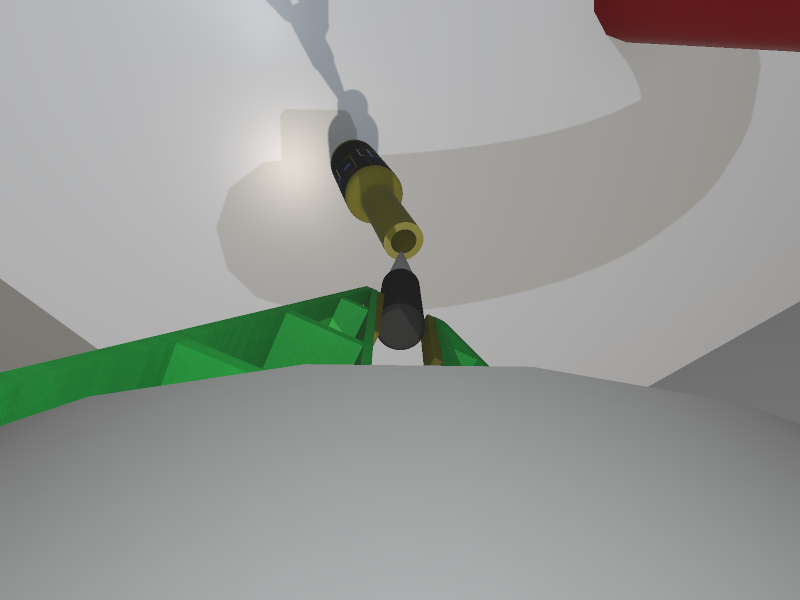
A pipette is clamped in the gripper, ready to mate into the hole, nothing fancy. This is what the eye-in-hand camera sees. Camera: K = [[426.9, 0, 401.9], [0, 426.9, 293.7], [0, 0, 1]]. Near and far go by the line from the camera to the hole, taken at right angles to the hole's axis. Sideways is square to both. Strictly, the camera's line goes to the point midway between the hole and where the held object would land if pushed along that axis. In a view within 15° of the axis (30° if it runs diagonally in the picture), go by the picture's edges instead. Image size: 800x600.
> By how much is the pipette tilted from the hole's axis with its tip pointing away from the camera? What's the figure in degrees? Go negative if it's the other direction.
+20.6
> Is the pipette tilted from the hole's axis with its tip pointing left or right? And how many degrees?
right, 5.8°
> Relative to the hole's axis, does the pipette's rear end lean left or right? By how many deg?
left, 5.8°
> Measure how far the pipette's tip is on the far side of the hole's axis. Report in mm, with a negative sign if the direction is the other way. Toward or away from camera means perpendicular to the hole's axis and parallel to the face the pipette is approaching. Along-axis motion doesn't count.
+3.2
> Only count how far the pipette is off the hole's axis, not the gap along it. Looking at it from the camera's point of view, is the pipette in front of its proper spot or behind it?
behind
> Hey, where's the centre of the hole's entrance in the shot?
(403, 241)
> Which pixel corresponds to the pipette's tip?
(401, 253)
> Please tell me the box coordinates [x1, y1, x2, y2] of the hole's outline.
[391, 229, 416, 253]
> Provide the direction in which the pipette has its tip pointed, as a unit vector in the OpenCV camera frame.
[0.00, -0.30, 0.96]
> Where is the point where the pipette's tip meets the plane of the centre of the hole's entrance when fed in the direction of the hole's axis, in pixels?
(399, 251)
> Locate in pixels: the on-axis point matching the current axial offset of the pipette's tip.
(405, 244)
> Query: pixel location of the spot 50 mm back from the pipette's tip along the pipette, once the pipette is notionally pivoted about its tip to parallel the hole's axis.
(436, 313)
